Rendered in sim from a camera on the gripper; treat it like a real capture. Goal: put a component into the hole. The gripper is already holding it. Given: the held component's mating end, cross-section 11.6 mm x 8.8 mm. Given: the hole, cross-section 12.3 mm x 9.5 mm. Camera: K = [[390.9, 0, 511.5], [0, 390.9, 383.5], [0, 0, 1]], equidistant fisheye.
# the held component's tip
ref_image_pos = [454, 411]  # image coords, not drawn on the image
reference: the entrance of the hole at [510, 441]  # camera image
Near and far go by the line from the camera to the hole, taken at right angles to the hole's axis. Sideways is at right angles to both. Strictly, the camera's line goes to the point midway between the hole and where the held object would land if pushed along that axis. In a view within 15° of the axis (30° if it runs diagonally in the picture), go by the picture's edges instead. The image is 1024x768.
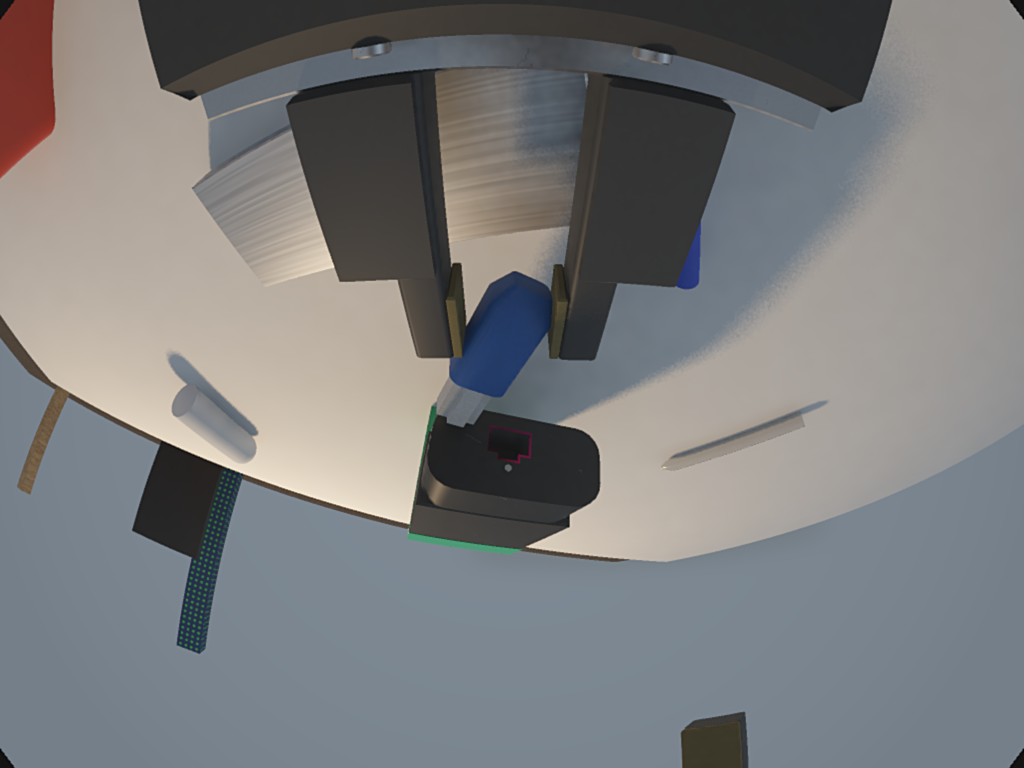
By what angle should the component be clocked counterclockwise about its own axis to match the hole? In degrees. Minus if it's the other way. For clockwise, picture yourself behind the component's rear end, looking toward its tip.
-4

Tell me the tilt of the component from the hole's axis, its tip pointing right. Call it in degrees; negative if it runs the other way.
-6

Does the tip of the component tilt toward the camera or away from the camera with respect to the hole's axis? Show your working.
Tip at [454, 411]
30 mm back along its center line: [501, 335]
If it were straight, that would be at [475, 353]
The difference has a component of 33.5 px away from the camera
At about 3.22 px/mm, that's 33.5 / 3.22 = 10.4 mm
Its rear end leans asin(10.4 / 30) = 20° that way, so its tip points toward the camera
Answer: toward

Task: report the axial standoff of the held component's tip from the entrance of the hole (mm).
3.6 mm

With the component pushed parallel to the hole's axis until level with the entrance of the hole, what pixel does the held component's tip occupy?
[452, 417]

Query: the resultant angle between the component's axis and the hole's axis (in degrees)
21°
